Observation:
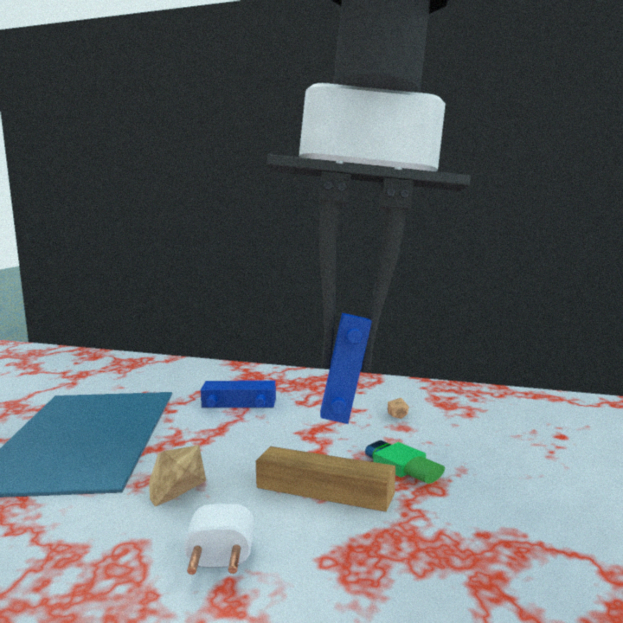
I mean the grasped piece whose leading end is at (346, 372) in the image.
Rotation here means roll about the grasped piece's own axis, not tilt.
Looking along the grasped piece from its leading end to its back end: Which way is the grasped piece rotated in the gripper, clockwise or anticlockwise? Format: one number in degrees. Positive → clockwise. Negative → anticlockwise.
7
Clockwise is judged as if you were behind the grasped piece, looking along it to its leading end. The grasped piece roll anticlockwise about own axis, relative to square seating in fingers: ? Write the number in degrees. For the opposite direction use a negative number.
7
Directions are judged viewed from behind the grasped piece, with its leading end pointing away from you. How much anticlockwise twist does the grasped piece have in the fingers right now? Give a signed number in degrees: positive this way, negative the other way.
7
